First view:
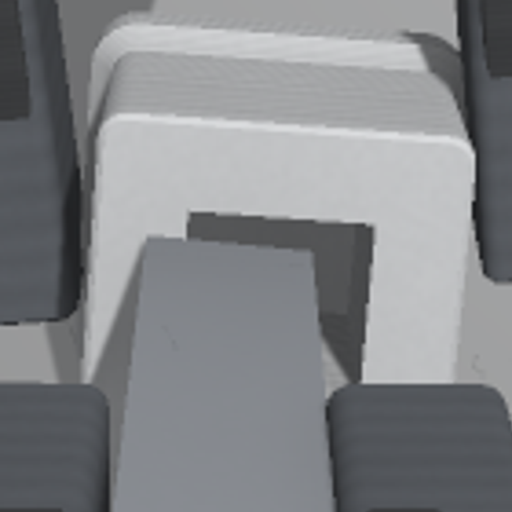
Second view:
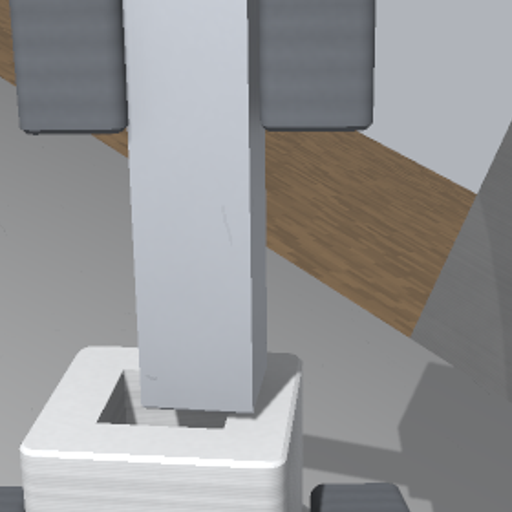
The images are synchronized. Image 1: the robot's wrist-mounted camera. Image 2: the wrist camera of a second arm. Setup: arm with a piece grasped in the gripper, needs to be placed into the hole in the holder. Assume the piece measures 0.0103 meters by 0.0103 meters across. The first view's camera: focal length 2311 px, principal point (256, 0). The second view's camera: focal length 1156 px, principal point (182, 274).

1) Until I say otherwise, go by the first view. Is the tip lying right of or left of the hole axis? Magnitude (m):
0.0034 m left

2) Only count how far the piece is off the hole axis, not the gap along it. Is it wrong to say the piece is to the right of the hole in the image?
Yes

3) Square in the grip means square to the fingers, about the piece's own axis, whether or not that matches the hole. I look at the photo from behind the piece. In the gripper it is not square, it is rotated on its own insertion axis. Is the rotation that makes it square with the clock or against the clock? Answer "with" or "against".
against

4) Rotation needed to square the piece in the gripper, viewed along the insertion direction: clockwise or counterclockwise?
Counterclockwise

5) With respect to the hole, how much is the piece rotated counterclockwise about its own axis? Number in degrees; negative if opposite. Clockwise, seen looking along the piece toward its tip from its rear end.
-2

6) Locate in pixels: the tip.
(220, 319)

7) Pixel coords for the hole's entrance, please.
(274, 307)

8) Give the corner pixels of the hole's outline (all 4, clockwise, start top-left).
(188, 211), (375, 224), (359, 401), (174, 388)

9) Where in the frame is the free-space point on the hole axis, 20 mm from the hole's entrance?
(280, 432)

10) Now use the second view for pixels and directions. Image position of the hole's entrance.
(170, 397)

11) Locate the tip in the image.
(206, 388)

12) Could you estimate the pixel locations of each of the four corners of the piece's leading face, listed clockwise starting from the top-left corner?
(164, 363), (267, 368), (252, 416), (141, 409)

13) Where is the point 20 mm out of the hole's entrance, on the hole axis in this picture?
(162, 193)

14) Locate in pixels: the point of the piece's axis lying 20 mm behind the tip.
(200, 184)

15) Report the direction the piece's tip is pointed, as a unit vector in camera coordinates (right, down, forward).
[0.03, 0.94, 0.34]

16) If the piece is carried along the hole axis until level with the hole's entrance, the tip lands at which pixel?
(206, 395)

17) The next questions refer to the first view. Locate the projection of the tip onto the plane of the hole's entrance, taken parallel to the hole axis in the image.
(220, 315)
